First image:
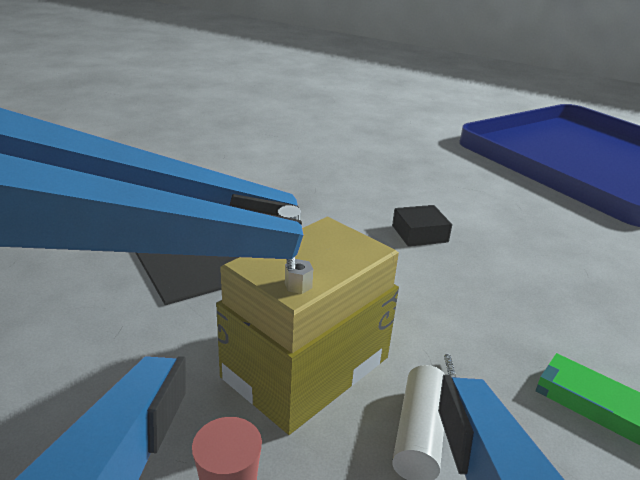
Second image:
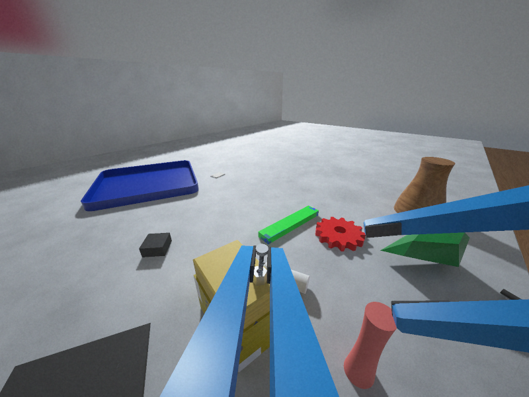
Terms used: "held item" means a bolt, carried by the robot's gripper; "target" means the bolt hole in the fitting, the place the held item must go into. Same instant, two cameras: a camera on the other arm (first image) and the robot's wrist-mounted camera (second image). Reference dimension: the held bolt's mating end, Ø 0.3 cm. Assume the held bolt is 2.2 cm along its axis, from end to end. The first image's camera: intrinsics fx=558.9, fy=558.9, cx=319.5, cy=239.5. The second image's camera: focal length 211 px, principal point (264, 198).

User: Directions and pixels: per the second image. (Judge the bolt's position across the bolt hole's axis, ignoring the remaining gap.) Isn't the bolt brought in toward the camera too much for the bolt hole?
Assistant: Yes
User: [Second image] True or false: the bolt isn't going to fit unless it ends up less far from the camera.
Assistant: False
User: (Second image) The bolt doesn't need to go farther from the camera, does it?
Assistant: Yes, it does.
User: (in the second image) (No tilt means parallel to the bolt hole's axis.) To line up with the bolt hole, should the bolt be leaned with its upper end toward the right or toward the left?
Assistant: Its upper end should be leaned toward the left.
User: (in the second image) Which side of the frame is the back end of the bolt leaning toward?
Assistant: Right
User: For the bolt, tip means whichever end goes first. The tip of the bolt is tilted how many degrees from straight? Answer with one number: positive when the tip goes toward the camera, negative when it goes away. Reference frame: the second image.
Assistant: -3°
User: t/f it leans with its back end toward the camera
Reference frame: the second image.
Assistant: true
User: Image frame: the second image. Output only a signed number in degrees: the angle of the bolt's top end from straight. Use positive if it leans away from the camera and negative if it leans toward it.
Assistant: -3
